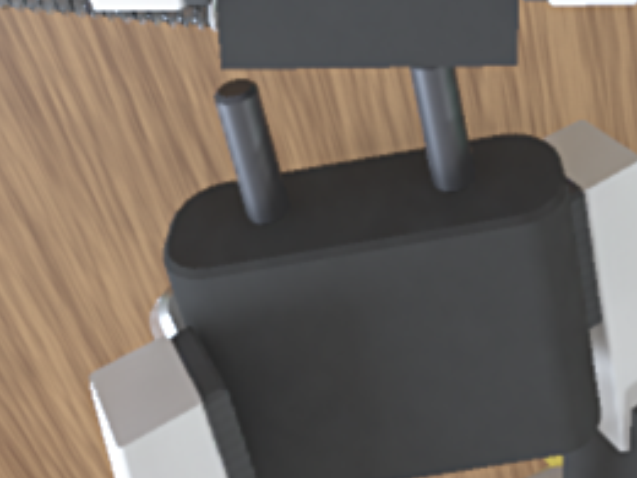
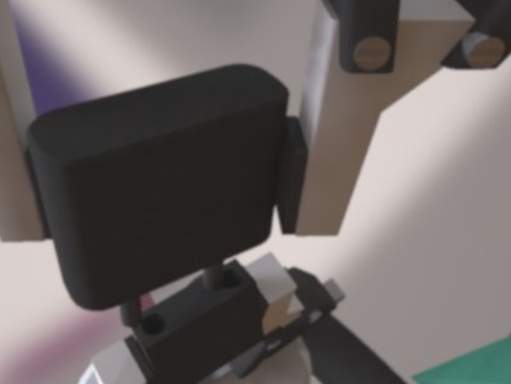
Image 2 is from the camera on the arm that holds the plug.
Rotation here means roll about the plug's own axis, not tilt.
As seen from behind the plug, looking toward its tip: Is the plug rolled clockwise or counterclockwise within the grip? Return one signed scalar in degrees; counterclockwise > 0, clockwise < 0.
28
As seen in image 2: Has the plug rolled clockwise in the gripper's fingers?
no
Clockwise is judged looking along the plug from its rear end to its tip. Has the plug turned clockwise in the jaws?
no
